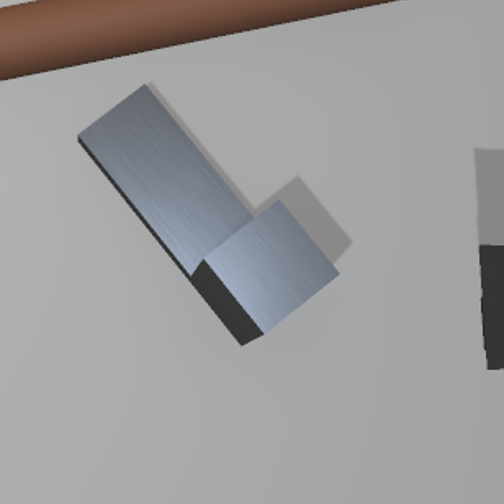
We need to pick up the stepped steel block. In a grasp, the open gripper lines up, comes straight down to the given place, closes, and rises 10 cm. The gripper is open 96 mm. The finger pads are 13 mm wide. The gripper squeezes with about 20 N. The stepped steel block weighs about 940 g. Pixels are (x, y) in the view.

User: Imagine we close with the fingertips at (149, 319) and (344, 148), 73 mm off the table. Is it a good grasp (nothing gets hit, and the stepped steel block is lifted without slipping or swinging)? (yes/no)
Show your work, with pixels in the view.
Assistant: Way in: clear.
Between the pads: nothing. They close 6 mm short of it.
Answer: no
